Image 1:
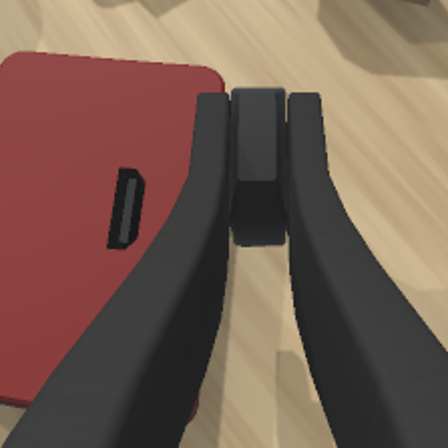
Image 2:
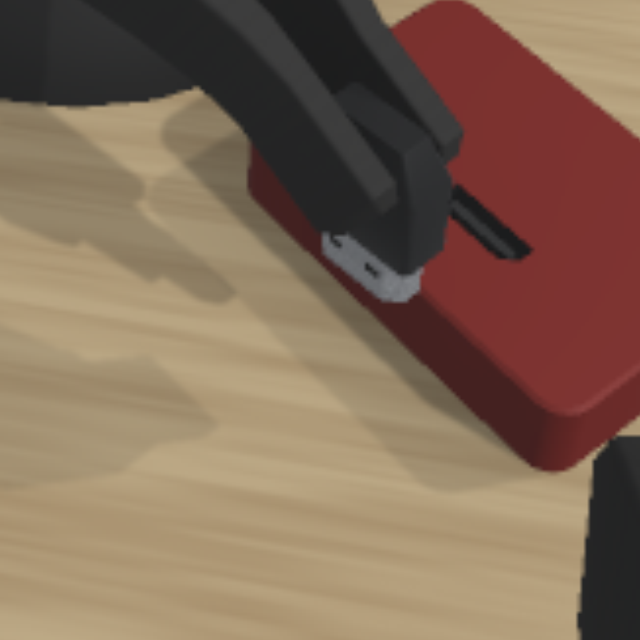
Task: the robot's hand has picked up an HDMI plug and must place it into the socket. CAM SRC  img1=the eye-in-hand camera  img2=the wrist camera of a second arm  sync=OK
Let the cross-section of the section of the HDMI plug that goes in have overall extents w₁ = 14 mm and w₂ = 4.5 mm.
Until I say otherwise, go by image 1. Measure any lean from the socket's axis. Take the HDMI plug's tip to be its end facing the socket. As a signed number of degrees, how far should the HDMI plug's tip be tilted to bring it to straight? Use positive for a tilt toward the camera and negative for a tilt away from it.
+1.5°
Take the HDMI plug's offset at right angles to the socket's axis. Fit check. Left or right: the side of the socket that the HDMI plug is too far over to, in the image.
Right
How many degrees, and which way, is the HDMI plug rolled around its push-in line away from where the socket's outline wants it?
4.2° counterclockwise.
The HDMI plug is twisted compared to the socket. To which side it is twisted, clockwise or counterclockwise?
Counterclockwise
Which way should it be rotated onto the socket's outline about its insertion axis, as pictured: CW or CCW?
CW
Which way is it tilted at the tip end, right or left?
right
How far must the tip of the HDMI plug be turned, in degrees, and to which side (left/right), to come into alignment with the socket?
1.5 degrees, left
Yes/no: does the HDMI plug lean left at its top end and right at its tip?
yes
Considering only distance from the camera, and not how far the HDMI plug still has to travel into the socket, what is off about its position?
It is too close to the camera
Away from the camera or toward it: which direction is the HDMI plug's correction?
Away from the camera.
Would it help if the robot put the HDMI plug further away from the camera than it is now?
Yes
